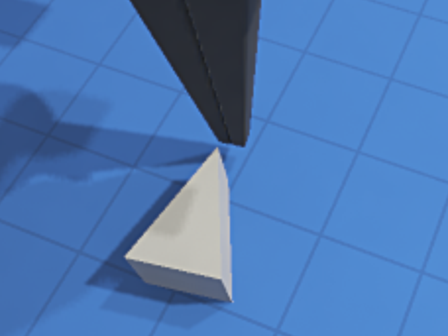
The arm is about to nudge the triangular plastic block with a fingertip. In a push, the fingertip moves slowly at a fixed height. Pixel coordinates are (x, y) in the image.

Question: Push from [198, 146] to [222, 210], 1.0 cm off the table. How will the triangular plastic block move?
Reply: It slides, and turns clockwise by about 35° (seen from above).
